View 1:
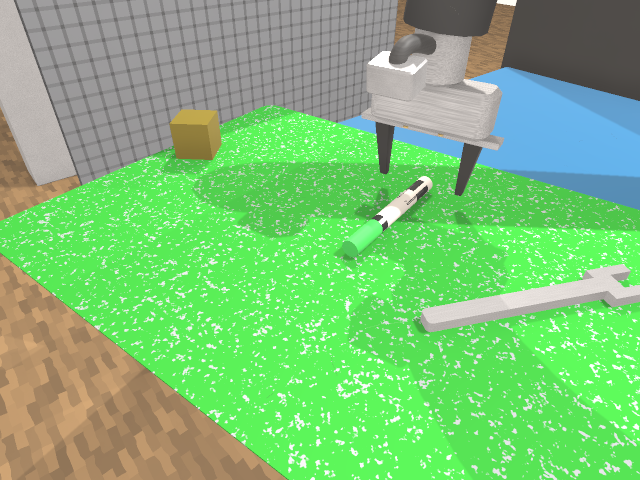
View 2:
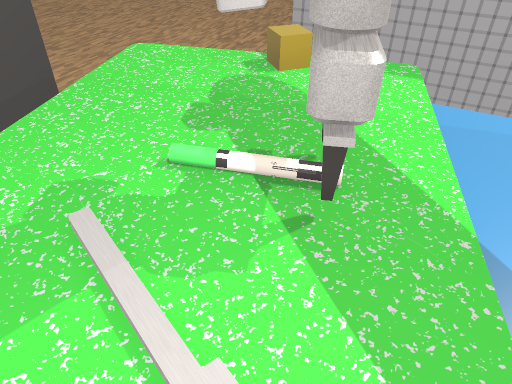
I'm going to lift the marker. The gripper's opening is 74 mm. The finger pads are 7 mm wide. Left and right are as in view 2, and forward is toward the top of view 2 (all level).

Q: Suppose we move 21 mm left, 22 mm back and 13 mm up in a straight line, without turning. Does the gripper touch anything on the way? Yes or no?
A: No
